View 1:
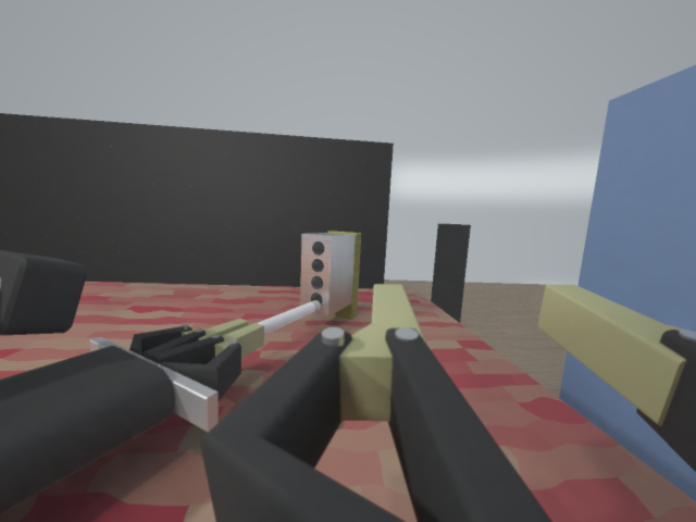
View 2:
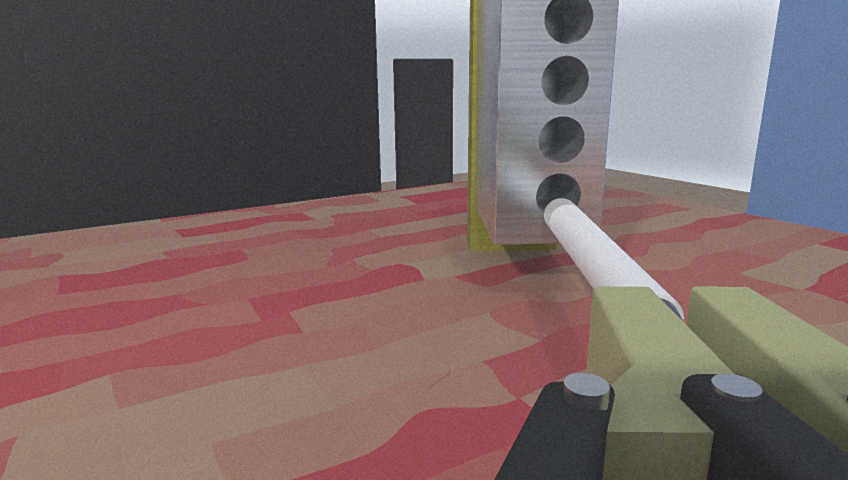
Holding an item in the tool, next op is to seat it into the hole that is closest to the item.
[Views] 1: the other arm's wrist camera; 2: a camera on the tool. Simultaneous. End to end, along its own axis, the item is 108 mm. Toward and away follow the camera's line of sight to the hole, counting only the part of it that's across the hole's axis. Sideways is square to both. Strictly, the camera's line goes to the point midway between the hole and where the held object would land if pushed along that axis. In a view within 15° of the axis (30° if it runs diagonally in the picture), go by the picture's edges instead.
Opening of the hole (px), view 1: (316, 299)
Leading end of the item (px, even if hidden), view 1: (316, 305)
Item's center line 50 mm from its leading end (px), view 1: (284, 318)
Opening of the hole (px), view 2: (558, 195)
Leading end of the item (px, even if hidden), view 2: (559, 213)
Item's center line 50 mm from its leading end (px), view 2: (602, 262)
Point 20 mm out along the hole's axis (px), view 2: (576, 210)
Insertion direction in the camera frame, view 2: [-0.02, -0.28, 0.96]
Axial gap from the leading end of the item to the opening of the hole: 0.4 mm
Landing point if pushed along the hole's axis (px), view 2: (559, 213)
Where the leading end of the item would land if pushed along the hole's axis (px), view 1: (317, 305)
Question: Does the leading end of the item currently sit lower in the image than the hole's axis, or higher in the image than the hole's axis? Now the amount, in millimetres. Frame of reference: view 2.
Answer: Lower, 5.9 mm
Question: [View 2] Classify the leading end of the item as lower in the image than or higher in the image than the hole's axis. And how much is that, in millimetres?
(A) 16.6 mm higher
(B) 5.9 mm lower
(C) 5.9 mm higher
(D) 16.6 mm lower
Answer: B
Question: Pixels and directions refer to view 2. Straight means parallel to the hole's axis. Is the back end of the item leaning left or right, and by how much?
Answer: Left, 3.1°
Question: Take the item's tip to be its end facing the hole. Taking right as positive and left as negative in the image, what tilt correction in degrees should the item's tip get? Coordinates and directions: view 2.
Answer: -3.1°
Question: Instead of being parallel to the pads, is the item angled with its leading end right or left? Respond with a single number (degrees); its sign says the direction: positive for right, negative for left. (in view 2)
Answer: 0.0
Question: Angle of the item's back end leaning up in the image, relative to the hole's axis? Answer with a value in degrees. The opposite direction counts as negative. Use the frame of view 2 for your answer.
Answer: 0.3
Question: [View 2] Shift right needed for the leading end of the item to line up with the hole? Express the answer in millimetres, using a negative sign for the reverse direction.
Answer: -0.8
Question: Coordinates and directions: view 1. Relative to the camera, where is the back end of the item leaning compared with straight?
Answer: Away from the camera
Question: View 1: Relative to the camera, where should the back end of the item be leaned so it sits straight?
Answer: Toward the camera
